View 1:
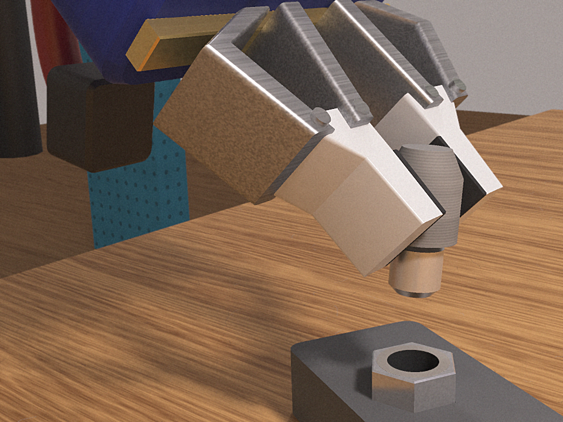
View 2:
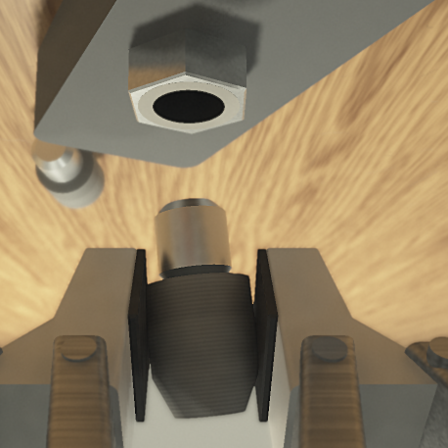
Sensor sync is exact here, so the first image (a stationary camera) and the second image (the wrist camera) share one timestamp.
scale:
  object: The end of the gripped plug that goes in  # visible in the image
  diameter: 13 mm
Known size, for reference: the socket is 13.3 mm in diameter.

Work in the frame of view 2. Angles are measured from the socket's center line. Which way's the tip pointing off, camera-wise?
Toward the camera.
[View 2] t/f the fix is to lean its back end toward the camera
true
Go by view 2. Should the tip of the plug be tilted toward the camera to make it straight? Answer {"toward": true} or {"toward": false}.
{"toward": false}
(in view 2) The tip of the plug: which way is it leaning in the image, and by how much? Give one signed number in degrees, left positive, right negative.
6°
